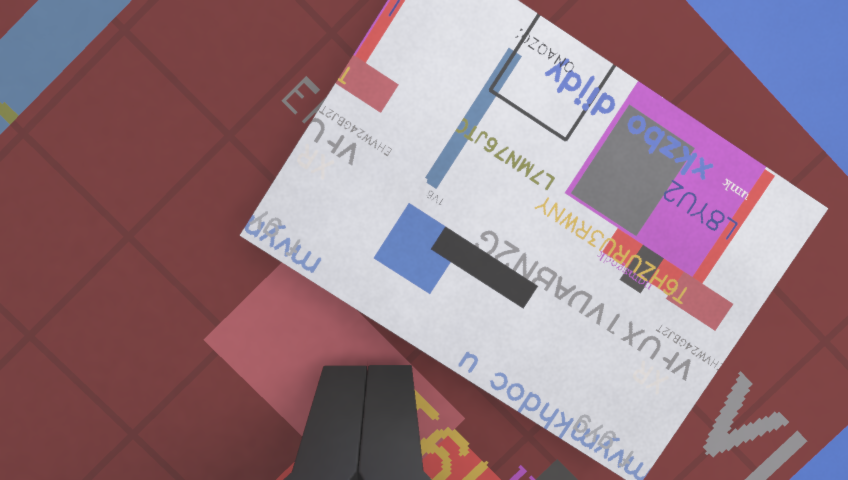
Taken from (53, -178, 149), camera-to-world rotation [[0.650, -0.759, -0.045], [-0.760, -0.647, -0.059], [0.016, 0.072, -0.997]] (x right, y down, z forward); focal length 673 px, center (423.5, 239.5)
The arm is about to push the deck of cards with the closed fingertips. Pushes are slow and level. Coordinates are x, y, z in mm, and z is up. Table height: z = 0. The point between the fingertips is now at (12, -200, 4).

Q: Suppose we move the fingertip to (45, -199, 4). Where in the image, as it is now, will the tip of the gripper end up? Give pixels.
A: (463, 281)

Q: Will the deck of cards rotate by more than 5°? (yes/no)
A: no

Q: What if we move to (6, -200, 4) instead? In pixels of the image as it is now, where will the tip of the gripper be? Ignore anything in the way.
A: (351, 416)
